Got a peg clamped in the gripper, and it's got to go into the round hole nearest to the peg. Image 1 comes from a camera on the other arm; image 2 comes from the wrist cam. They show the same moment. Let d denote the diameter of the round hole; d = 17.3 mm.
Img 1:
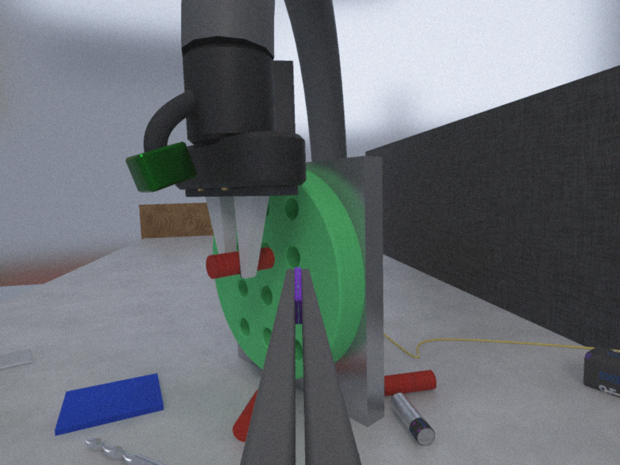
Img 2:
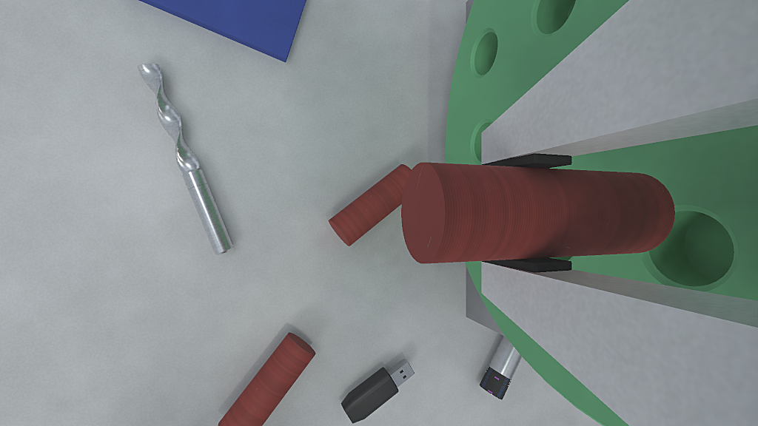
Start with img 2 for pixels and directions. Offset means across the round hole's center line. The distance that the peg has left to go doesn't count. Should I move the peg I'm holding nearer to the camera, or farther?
I should move it farther.
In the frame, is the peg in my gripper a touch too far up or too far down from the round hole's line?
up
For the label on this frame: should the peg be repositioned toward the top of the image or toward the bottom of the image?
Bottom
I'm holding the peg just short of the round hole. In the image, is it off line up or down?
up
